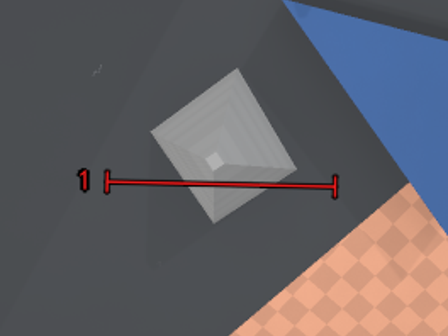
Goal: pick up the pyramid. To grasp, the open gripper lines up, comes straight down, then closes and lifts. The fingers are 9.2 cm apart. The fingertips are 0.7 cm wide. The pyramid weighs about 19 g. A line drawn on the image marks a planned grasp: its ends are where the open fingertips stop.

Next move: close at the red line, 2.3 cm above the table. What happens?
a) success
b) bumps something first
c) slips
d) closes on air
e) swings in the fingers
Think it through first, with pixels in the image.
Open fingertips: (107, 181) and (335, 186)
Way in: clear.
The fingers overlap it by 0.3 cm from their tips.
They meet a corner or a slope.
That's too steep for friction to hold.
Answer: c
